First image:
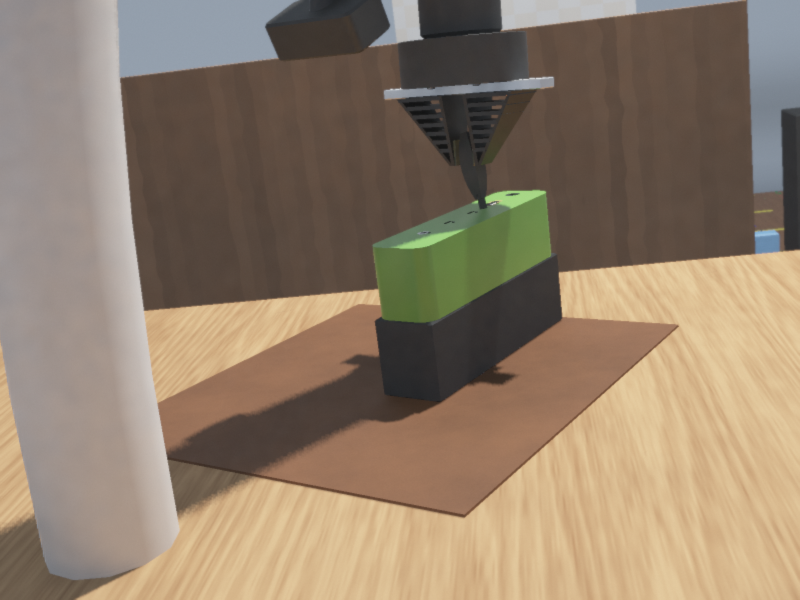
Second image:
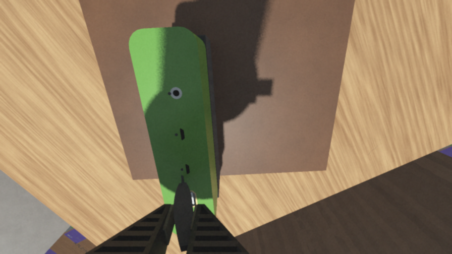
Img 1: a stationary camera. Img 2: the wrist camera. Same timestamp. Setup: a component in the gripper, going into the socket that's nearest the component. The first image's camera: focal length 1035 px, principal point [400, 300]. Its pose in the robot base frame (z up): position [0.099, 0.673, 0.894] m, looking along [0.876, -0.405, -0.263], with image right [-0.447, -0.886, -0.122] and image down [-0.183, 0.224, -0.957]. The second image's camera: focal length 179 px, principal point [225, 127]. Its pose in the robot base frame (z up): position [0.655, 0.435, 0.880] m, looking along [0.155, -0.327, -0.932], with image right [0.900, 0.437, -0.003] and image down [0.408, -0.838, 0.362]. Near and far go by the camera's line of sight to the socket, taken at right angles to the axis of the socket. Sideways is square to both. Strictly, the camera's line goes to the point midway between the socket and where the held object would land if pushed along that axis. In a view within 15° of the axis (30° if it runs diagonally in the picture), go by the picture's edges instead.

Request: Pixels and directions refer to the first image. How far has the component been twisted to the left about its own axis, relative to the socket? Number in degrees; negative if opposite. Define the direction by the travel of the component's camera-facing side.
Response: +3
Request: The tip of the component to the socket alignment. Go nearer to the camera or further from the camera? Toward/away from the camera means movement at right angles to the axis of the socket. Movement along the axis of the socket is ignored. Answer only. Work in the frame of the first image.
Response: nearer
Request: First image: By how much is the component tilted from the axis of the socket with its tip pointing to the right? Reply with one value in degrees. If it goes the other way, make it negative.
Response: +7
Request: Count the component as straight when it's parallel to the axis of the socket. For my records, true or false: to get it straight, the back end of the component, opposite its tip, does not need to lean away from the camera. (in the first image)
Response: True
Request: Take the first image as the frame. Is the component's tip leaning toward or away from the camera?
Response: It's leaning toward the camera.
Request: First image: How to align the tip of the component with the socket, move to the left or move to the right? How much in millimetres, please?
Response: left, 7.9 mm
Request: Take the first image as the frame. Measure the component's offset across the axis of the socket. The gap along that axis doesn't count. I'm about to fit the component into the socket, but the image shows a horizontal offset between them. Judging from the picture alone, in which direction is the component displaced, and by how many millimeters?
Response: Right, 7.9 mm.
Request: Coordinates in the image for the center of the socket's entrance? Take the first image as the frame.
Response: [470, 212]
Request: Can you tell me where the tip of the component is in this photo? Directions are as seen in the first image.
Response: [483, 208]
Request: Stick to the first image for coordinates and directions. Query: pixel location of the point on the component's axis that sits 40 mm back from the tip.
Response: [468, 147]
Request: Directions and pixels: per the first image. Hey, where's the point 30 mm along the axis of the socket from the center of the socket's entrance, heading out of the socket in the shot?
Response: [465, 165]
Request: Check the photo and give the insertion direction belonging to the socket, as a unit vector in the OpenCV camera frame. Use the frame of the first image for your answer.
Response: [0.12, 0.96, 0.26]
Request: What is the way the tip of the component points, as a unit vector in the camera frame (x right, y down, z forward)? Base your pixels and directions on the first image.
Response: [0.23, 0.97, 0.02]
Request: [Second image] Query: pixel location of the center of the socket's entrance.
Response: [187, 169]
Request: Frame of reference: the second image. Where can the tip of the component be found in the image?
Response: [182, 178]
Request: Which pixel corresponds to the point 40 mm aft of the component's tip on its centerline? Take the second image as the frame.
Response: [184, 229]
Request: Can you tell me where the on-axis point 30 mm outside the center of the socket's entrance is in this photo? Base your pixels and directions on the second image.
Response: [177, 199]
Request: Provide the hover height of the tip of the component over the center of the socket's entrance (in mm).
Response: 0.6 mm
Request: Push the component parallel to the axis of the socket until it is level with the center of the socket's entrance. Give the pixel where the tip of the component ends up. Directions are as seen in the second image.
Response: [182, 178]
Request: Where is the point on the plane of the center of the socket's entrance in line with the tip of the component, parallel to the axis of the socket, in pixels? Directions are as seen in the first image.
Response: [483, 209]
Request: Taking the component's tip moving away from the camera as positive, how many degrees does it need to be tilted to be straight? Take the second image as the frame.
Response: 2°
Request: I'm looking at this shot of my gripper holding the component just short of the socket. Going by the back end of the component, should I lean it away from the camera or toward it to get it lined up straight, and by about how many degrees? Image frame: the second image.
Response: Toward the camera, 2°
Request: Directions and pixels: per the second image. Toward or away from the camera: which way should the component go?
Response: Toward the camera
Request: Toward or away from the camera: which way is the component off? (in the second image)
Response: Away from the camera
